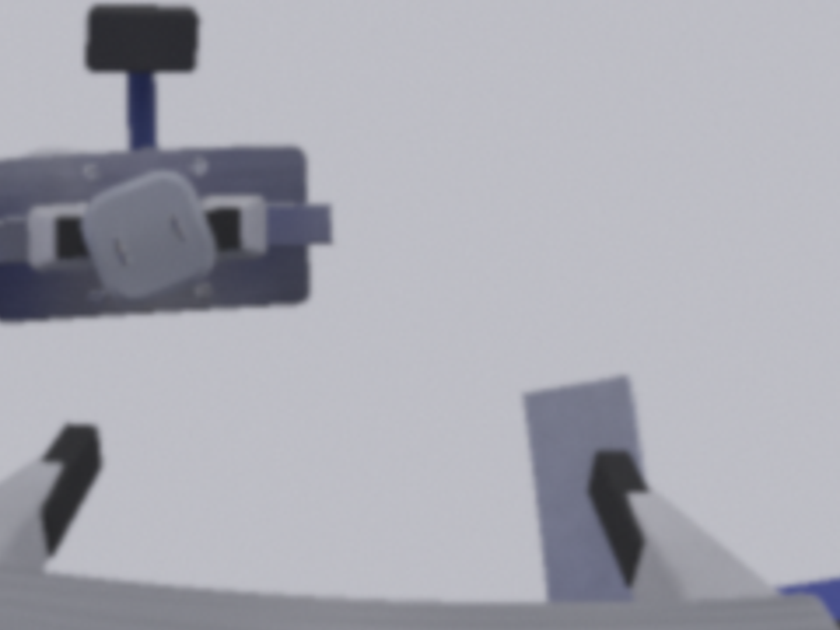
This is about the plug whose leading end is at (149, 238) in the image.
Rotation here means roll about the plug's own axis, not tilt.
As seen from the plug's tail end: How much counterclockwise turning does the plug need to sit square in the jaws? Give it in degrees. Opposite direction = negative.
18.7

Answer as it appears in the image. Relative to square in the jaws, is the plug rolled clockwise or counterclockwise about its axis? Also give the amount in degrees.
counterclockwise, 18.7 degrees

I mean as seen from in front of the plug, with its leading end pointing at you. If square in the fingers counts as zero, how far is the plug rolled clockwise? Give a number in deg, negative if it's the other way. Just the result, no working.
-18.7

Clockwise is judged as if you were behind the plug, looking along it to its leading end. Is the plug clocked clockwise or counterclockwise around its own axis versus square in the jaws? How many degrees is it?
clockwise, 18.7 degrees
